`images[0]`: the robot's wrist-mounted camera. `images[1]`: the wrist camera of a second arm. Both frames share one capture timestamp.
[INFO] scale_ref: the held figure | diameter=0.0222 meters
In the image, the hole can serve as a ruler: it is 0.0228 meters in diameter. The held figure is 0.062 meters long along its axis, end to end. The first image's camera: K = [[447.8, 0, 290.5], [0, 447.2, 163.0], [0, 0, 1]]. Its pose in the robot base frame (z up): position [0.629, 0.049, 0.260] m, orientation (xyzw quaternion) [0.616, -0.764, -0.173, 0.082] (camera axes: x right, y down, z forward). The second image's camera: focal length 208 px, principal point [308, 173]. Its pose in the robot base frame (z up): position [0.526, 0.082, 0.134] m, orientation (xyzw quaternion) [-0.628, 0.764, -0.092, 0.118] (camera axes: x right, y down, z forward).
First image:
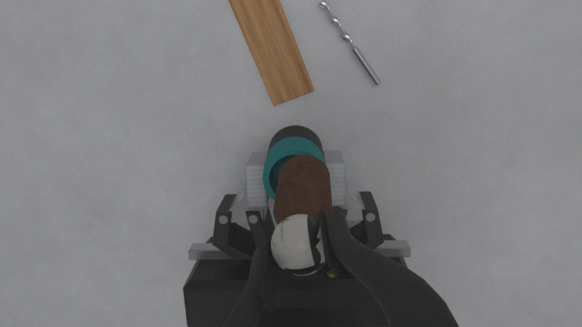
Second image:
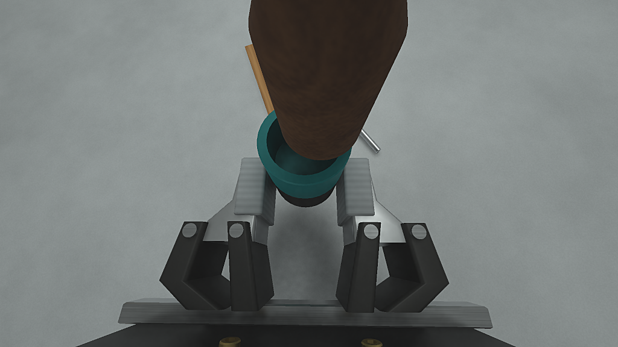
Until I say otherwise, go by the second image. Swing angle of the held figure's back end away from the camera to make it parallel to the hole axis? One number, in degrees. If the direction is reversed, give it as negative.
3
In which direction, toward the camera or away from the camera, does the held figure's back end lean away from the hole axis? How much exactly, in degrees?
toward, 3 degrees
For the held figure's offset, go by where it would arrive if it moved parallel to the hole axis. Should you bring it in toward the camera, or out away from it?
In toward the camera
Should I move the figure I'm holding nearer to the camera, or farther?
I should move it nearer.
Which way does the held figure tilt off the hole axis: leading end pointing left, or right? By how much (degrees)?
right, 1 degree
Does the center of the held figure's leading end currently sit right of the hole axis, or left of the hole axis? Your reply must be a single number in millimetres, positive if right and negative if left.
4.4
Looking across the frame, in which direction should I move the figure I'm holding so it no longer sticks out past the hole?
To the left.
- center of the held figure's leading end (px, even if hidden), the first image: [304, 177]
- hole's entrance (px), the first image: [294, 178]
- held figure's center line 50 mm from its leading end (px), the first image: [301, 241]
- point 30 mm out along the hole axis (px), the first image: [293, 207]
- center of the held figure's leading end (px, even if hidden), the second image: [320, 123]
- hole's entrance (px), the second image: [304, 139]
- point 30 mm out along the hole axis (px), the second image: [301, 52]
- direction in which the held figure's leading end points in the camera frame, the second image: [0.03, 0.26, 0.97]
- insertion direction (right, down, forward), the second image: [0.00, 0.31, 0.95]
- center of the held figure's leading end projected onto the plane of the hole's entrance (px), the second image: [319, 132]
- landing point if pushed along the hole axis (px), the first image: [304, 173]
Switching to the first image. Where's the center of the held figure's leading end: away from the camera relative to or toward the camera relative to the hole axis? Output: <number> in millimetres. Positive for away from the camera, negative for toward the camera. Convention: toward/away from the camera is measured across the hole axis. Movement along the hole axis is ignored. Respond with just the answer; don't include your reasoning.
-2.5
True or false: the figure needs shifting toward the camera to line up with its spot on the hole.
False
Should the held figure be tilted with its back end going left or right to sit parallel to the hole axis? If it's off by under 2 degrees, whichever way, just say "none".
none
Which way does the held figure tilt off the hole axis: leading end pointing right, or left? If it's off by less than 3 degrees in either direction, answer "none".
none
